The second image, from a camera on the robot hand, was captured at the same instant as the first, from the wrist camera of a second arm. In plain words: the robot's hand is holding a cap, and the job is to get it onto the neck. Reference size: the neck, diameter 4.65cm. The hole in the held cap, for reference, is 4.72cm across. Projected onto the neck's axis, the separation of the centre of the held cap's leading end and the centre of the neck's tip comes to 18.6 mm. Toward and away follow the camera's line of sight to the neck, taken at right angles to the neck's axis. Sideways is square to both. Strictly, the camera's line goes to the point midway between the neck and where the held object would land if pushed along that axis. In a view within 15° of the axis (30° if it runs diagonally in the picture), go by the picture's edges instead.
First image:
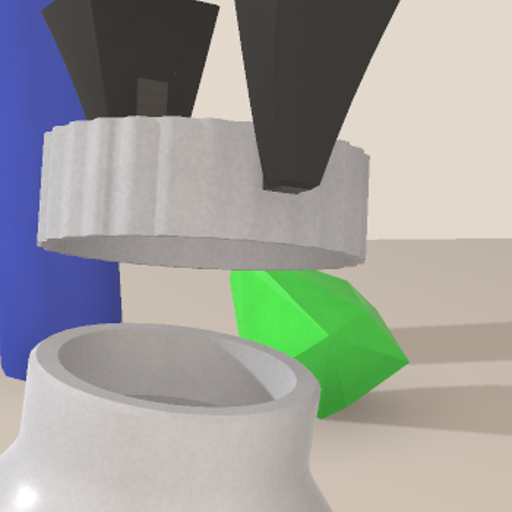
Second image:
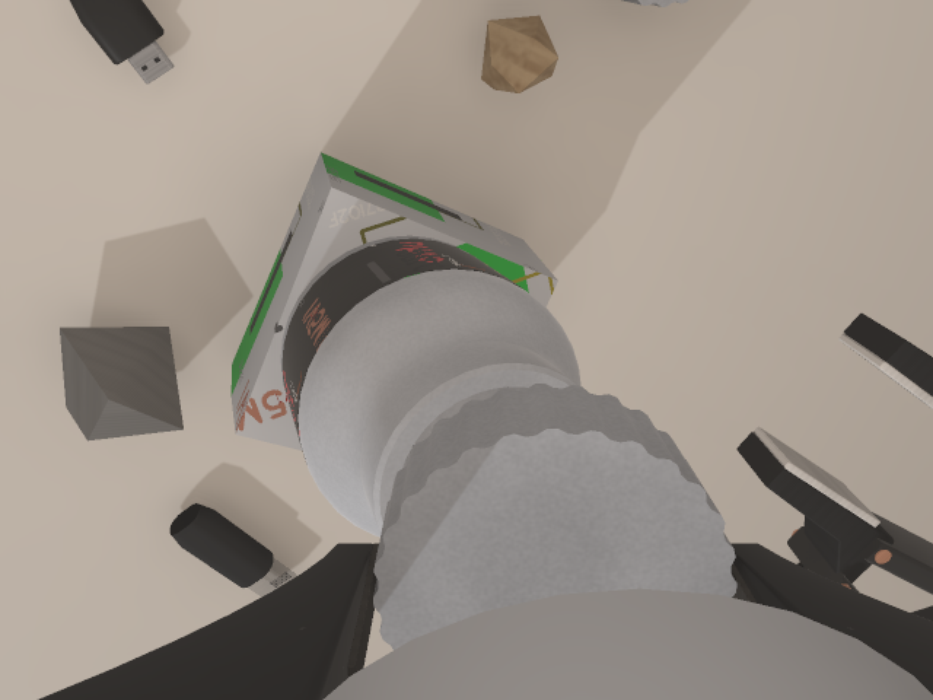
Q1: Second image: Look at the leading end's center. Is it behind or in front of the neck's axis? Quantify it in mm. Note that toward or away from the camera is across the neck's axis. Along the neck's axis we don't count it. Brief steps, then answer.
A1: The second image: leading end at (542, 530), neck at (497, 481)
The first image: leading end at (205, 255), neck at (179, 364)
Let g be the gap along the axis, d the offset away from the second image's camera, and s the offset to the right in the second image
s ≈ 1.2 mm
In the second image it looks 10.6 mm out along the axis: 0.61 g + 0.8 d - 0.01 s = 10.6
In the first image it looks 17.7 mm out along the axis: 0.95 g - 0.26 d - 0.17 s = 17.7
Solving: g = 18.6 mm, d = -0.9 mm
Answer: In front, 0.9 mm

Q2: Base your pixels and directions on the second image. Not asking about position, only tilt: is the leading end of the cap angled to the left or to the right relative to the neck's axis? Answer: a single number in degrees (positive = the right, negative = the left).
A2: 14

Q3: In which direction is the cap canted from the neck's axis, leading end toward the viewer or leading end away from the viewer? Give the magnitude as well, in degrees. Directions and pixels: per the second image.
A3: Away, 13°
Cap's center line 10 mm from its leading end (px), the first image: (208, 192)
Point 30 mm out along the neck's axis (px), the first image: (206, 183)
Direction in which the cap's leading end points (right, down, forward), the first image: [-0.03, 0.99, -0.10]
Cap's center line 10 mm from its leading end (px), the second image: (549, 567)
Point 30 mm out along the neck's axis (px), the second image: (570, 581)
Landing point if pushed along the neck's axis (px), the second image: (500, 475)
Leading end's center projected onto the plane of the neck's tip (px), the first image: (188, 365)

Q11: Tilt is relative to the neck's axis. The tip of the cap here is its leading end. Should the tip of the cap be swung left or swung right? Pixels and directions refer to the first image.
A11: It should be swung left.

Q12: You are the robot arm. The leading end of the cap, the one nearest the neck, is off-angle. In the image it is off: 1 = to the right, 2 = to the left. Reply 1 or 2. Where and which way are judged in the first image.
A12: 1

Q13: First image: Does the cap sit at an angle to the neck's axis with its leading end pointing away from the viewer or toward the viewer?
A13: Toward

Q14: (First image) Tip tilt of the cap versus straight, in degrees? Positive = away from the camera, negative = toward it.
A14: -19°
